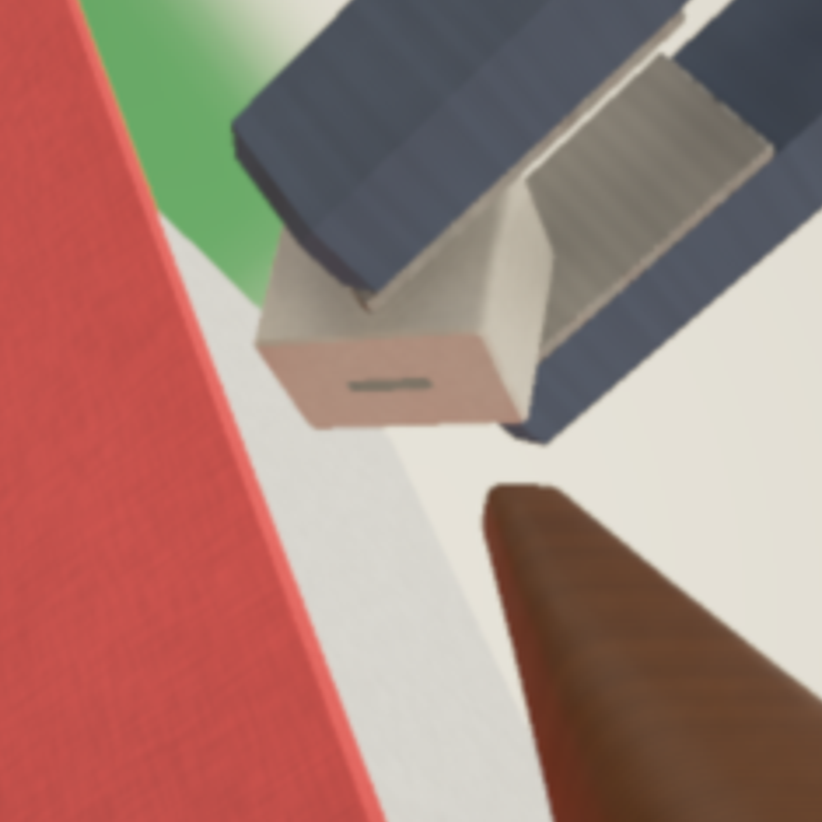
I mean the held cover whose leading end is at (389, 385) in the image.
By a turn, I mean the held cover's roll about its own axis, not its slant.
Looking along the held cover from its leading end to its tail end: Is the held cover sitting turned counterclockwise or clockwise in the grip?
clockwise
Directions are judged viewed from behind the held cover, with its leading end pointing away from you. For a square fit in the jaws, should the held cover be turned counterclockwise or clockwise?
clockwise
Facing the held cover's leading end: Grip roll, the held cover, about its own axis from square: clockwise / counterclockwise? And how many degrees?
clockwise, 12°
